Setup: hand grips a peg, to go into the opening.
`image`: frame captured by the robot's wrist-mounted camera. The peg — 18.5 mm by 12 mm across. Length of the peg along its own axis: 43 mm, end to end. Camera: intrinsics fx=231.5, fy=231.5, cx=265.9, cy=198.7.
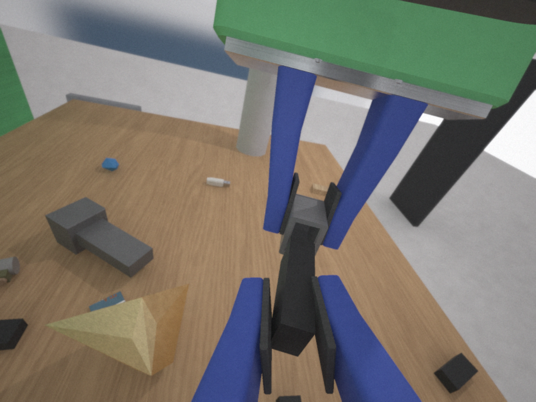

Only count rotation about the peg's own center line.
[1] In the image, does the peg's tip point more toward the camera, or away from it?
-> away
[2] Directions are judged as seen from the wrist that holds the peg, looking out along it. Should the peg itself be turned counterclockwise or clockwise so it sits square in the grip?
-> counterclockwise
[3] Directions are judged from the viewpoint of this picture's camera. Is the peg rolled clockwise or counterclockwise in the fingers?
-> clockwise
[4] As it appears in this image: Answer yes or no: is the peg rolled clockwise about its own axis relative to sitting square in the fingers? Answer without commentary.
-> yes
